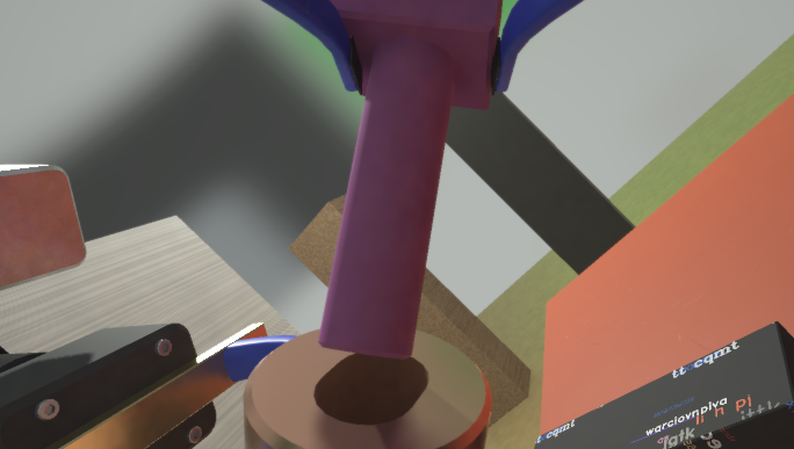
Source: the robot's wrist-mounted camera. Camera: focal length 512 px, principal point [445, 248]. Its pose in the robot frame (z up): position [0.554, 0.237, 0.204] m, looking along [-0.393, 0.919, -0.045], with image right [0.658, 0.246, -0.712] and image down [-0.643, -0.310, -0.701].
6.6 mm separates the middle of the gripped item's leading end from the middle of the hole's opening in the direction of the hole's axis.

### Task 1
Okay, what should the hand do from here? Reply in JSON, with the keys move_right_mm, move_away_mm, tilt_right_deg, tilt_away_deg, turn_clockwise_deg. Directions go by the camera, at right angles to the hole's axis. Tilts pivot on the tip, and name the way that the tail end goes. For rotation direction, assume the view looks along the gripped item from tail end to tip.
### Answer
{"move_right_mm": 2.0, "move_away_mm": -0.9, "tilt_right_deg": -6, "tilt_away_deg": -30, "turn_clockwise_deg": 14}
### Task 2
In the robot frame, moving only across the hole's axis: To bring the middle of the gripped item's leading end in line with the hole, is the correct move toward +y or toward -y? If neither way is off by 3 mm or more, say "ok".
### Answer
ok
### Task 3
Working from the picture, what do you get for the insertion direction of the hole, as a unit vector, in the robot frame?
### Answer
[-0.80, -0.01, -0.59]
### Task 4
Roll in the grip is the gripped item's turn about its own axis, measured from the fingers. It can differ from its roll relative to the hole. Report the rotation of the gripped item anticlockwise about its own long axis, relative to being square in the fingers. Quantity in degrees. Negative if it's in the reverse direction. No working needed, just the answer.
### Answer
-3
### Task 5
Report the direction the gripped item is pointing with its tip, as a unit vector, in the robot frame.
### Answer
[-0.64, -0.51, -0.57]
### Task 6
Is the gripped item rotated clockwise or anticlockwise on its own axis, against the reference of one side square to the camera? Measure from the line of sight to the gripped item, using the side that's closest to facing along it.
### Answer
clockwise
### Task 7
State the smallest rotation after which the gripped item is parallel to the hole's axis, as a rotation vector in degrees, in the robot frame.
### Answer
[18, 4, -24]
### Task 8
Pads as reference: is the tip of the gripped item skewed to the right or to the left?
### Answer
left
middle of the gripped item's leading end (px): [366, 352]
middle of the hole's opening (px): [373, 382]
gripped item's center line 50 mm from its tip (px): [405, 129]
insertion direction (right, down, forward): [-0.11, 0.94, 0.33]
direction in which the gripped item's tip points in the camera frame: [-0.15, 0.97, -0.19]
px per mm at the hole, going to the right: 4.8
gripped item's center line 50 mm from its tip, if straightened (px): [383, 104]
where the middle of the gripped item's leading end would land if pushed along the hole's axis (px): [364, 380]
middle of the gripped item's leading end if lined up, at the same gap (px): [376, 355]
